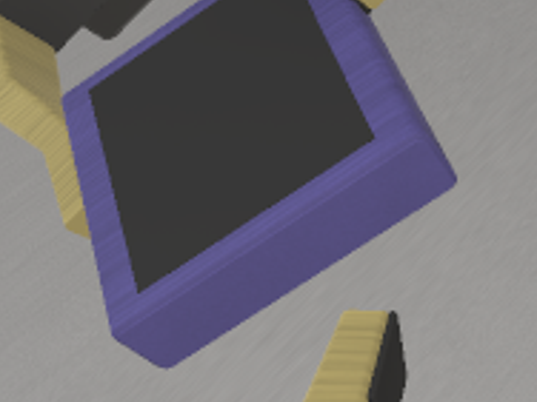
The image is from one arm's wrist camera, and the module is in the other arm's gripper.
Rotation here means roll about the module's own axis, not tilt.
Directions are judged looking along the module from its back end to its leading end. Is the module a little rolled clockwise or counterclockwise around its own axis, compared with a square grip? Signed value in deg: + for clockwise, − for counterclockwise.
-12
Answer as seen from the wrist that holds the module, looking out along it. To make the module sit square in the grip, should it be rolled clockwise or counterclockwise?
clockwise
